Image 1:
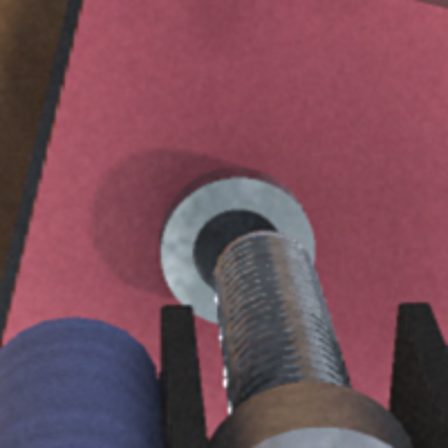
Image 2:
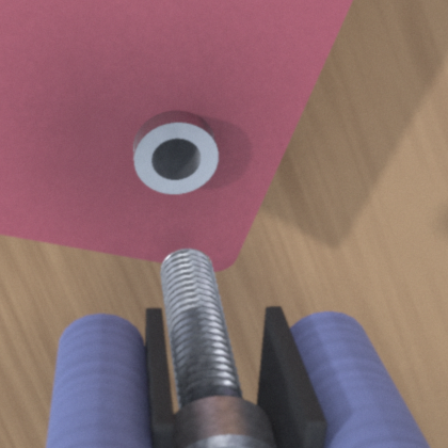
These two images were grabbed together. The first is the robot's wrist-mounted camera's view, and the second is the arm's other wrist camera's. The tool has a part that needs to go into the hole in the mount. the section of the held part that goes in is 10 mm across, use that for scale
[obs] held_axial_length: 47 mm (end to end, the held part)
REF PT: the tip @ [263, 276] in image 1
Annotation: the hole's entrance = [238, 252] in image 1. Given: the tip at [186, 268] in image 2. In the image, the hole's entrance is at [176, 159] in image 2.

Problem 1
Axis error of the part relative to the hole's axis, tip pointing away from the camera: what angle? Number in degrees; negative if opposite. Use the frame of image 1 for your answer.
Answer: -3
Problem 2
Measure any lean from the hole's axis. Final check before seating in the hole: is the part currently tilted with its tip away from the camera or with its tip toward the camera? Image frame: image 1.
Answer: It is tilted with its tip 3° toward the camera.
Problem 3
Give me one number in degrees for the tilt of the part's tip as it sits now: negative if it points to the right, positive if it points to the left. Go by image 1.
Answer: -2°
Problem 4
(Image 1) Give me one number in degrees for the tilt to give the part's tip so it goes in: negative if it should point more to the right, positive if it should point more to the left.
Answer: +2°
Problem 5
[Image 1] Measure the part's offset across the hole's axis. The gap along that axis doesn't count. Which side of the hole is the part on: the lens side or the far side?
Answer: the lens side
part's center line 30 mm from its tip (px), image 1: [295, 421]
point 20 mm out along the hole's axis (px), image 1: [254, 309]
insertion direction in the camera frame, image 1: [-0.01, -0.22, 0.98]
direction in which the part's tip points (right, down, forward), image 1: [0.01, -0.28, 0.96]
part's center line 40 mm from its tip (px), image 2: [217, 438]
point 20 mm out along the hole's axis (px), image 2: [184, 216]
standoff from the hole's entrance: 28.1 mm
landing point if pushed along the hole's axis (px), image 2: [174, 183]
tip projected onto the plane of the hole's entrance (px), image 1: [239, 202]
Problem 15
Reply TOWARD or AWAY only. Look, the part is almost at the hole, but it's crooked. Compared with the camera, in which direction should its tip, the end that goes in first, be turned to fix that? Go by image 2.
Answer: TOWARD
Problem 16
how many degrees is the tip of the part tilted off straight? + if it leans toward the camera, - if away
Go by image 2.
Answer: -4°
